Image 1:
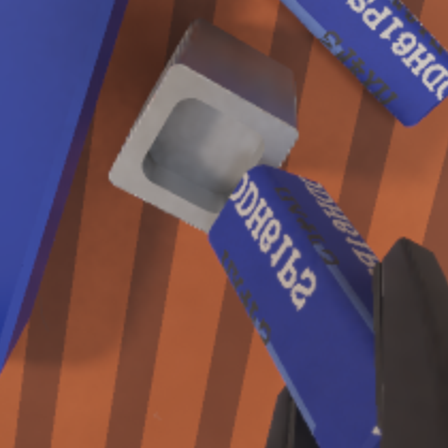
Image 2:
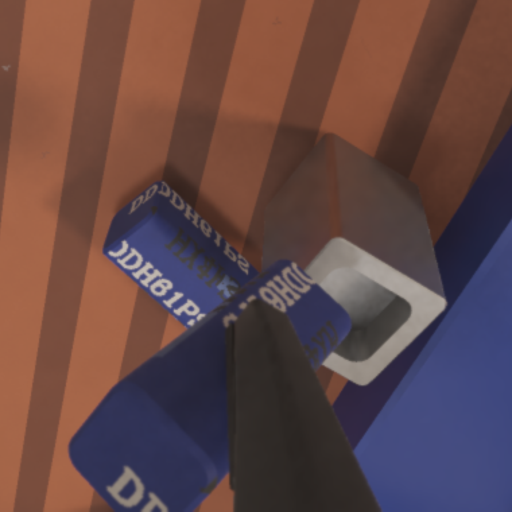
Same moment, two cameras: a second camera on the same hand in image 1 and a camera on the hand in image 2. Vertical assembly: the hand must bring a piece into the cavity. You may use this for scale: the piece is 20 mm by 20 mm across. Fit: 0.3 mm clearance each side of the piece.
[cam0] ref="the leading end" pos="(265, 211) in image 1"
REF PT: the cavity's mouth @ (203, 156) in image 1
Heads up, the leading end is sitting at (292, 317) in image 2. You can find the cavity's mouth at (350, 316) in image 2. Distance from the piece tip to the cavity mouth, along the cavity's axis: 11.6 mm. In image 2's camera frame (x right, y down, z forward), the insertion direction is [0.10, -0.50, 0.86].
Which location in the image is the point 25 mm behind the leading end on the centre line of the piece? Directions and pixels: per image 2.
(240, 366)

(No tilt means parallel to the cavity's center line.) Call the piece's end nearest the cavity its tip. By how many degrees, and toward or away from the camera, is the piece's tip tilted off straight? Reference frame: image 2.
17 degrees, away from the camera.

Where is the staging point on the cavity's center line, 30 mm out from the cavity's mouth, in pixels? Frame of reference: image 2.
(359, 416)

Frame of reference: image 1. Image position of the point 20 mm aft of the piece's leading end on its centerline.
(306, 274)

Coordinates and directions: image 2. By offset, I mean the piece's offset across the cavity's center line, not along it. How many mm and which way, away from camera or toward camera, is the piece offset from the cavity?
9.0 mm toward the camera.

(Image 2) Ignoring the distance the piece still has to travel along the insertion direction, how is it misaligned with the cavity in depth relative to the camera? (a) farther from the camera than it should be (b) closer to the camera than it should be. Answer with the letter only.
b

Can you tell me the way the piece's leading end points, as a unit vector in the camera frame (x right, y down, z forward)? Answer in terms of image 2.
[0.46, -0.22, 0.86]

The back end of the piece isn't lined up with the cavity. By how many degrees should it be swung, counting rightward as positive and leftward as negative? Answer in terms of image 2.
+20°

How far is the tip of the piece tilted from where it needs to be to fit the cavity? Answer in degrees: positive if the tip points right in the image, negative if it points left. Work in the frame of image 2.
+20°

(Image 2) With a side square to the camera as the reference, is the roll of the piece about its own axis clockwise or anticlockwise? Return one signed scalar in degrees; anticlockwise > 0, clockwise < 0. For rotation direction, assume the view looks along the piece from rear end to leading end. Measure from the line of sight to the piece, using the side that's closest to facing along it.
+4

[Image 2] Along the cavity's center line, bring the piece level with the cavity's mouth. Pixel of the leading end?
(292, 283)

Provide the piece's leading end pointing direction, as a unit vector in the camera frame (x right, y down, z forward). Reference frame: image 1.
[-0.43, -0.50, 0.75]

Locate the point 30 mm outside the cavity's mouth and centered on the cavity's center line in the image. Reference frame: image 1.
(189, 215)

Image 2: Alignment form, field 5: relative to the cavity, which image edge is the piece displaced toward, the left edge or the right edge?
Left edge

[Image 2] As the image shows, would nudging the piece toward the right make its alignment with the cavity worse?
No

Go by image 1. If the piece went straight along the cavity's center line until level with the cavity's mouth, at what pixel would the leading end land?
(266, 190)

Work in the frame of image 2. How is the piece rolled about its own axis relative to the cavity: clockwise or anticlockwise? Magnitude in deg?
0°

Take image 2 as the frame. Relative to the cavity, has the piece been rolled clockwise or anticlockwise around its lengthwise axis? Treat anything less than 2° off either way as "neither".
neither
